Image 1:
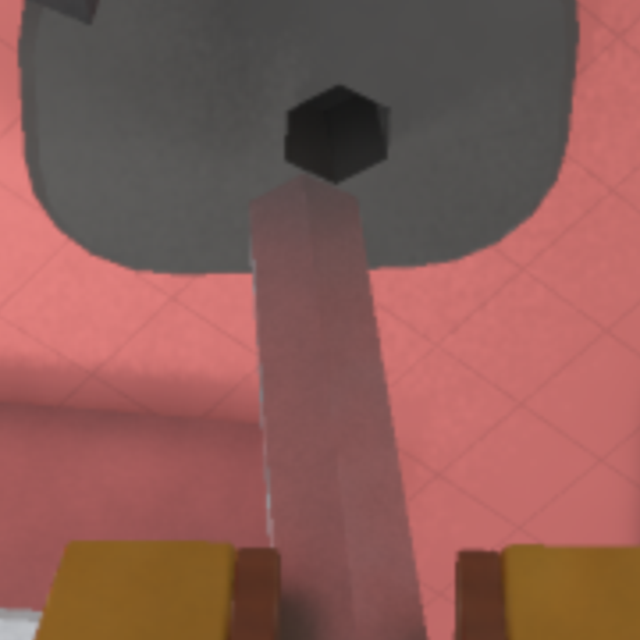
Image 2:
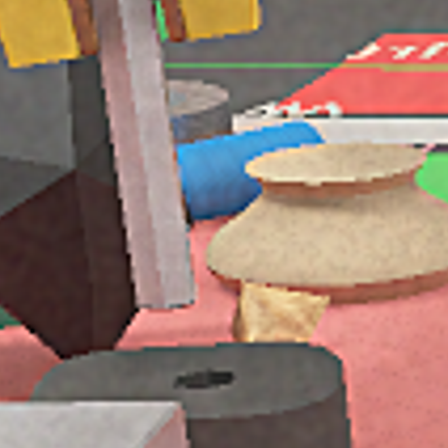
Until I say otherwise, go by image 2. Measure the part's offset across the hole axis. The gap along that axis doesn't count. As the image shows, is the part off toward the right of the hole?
No

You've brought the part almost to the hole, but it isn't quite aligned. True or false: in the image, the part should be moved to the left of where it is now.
False
